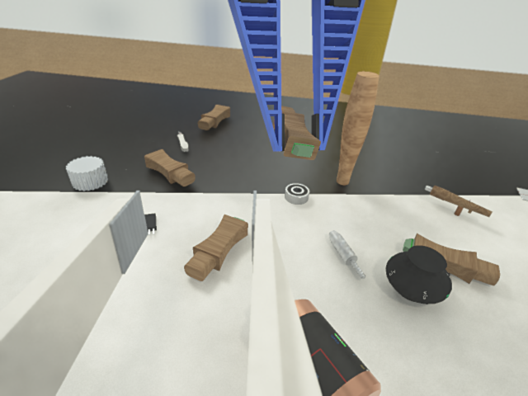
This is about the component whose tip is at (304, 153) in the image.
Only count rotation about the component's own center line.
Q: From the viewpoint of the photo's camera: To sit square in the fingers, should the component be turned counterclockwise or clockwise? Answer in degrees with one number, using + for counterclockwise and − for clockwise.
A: +10
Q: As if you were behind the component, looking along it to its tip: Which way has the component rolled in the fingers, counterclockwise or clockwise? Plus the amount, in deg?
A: 10 deg counterclockwise
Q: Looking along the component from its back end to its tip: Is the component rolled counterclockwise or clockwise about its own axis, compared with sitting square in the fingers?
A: Counterclockwise
